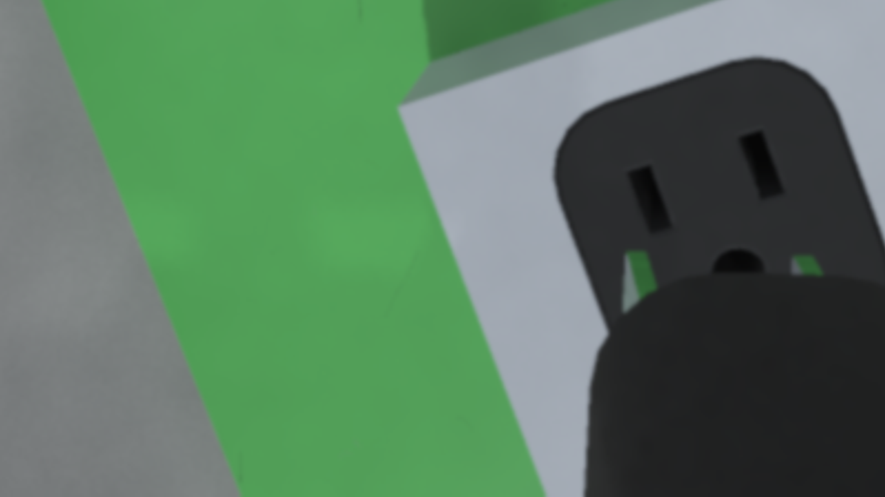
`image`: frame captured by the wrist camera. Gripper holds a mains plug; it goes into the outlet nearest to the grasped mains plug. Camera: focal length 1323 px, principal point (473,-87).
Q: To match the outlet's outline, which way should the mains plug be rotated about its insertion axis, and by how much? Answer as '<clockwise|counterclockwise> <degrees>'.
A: counterclockwise 23
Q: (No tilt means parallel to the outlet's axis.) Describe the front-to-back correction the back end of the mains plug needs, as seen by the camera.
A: Leaning toward the camera
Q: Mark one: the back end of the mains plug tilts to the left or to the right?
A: right
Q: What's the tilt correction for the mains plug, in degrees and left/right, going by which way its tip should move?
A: 8° right
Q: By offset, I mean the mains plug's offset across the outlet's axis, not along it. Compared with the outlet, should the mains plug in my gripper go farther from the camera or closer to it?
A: It should go farther from the camera.
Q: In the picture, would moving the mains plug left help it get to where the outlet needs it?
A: No
